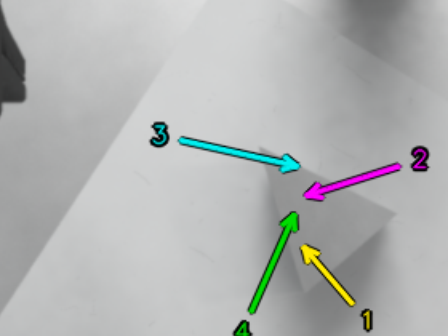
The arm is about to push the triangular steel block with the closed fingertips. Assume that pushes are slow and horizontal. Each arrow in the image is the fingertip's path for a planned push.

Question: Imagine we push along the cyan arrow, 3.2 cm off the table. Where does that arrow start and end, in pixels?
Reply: From [181, 140] to [296, 166]

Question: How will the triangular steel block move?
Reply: It slides, and turns clockwise by about 35° (seen from above).
